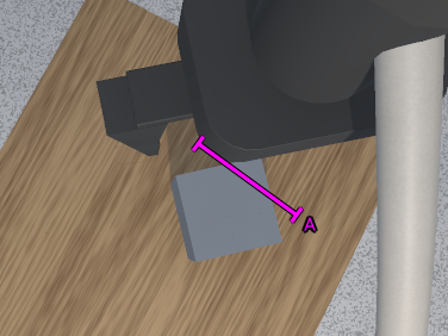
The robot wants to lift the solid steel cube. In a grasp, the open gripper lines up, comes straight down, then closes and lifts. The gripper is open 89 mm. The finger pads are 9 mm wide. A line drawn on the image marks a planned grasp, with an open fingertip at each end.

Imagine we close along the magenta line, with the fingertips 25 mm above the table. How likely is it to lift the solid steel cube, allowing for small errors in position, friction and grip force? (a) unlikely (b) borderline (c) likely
a
